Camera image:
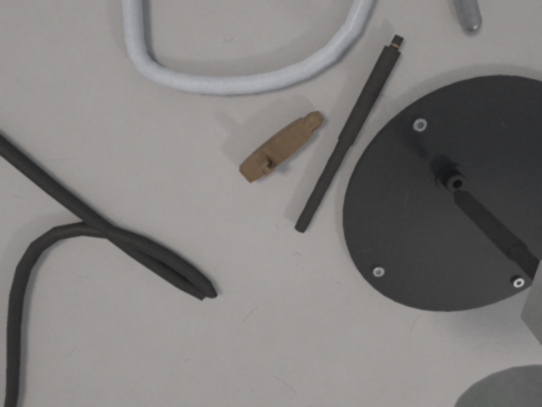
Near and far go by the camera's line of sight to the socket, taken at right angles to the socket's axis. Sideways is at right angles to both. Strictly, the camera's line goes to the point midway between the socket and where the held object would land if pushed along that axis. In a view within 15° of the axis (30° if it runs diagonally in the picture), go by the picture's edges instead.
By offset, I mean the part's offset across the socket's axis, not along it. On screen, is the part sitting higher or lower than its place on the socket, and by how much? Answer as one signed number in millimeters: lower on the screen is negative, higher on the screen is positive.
-2.6 mm
